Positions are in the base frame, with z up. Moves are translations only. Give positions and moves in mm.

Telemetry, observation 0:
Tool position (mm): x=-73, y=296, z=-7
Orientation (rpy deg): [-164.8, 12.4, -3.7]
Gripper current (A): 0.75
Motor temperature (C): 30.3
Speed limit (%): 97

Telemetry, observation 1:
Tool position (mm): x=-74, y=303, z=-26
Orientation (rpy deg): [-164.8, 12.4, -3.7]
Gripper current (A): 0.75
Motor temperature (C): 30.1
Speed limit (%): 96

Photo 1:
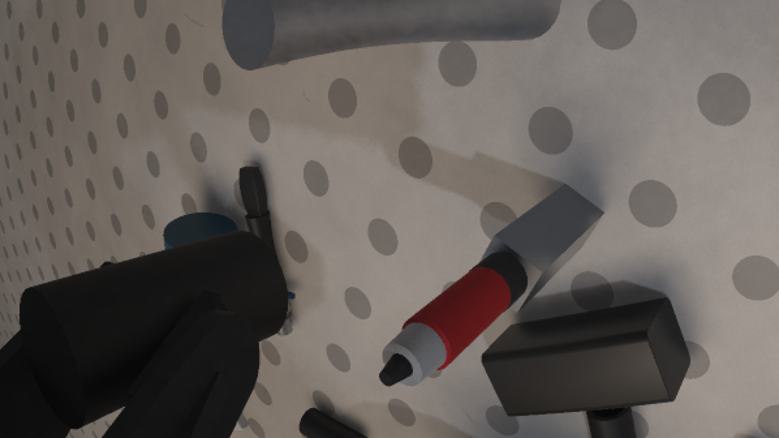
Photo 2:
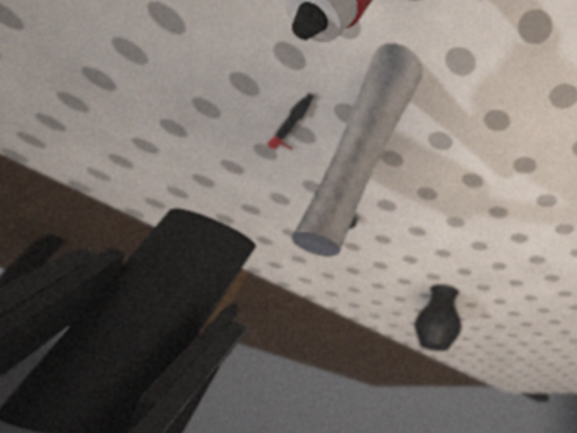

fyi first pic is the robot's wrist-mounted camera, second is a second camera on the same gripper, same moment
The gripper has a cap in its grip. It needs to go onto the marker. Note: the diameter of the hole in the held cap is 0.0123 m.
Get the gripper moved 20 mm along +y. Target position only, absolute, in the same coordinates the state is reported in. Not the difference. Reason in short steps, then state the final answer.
Now at x=-74, y=303, z=-26
Move by x=0, y=20, z=0
x: -74 + 0 = -74
y: 303 + 20 = 323
z: -26 + 0 = -26
=> x=-74, y=323, z=-26
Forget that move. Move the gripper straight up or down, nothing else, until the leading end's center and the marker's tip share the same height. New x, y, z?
x=-74, y=303, z=-53
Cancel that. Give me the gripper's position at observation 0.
x=-73, y=296, z=-7
